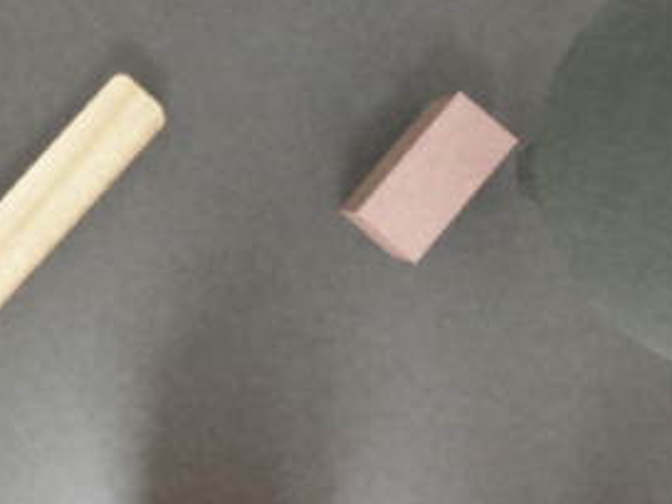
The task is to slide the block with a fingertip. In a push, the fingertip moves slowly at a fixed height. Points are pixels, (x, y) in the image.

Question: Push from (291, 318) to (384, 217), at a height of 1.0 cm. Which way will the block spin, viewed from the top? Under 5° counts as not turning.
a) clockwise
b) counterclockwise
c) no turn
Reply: c
